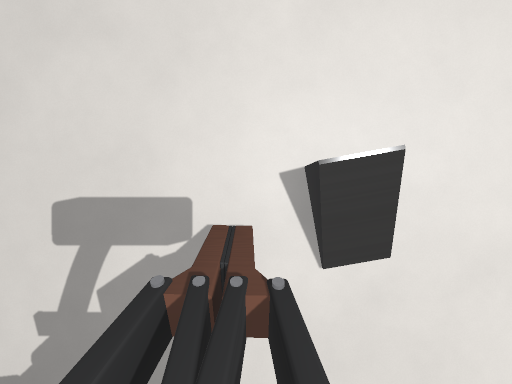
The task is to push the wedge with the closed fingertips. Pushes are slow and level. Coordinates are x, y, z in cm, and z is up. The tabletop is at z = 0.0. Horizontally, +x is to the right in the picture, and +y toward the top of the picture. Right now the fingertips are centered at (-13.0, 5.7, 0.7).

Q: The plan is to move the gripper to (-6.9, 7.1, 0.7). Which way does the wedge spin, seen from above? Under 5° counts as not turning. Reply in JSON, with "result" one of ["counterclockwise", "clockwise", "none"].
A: {"result": "counterclockwise"}

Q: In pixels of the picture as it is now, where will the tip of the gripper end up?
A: (339, 218)

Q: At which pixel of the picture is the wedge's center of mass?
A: (351, 198)

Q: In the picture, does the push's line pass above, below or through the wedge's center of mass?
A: Below it

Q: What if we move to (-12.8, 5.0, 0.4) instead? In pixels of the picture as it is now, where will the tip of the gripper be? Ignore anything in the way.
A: (236, 252)

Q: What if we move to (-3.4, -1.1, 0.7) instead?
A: (396, 358)

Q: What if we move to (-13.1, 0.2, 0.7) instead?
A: (231, 334)

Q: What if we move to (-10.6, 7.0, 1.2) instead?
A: (273, 221)

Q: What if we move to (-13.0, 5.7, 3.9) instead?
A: (224, 261)

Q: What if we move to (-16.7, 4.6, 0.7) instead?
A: (168, 259)

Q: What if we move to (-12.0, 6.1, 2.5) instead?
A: (247, 244)
